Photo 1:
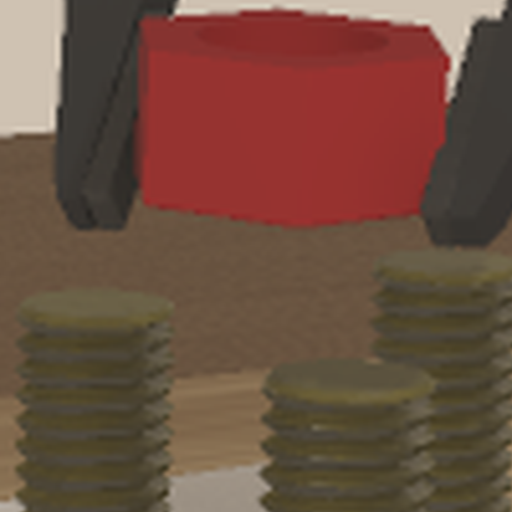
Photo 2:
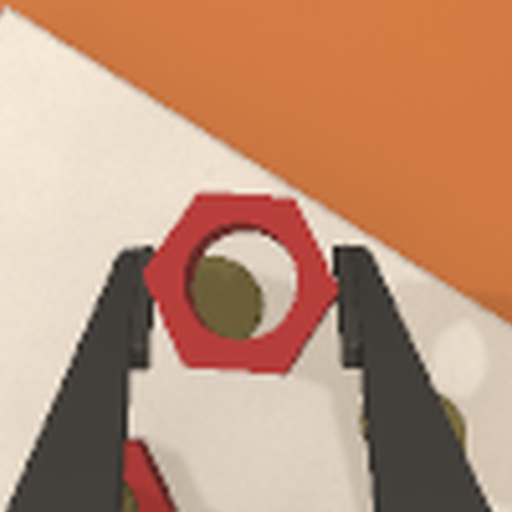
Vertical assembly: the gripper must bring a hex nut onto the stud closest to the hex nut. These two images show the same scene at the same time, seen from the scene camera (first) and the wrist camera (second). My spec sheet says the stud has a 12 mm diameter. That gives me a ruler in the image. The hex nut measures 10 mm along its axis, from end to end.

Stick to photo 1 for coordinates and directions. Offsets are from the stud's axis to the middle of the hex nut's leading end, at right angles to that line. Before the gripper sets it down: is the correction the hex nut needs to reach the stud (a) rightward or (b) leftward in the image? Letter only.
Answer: a

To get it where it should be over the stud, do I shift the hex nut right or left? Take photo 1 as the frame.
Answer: right

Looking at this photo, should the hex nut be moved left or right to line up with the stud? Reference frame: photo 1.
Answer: It should be moved right.

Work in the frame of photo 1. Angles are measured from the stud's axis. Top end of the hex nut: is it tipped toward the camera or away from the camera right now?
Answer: toward

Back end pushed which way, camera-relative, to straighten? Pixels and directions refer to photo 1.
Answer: Away from the camera.

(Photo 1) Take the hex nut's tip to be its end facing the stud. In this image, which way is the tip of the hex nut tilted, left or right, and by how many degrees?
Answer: Left, 2 degrees

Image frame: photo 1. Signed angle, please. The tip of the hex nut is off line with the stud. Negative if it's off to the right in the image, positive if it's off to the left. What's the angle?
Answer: 2°
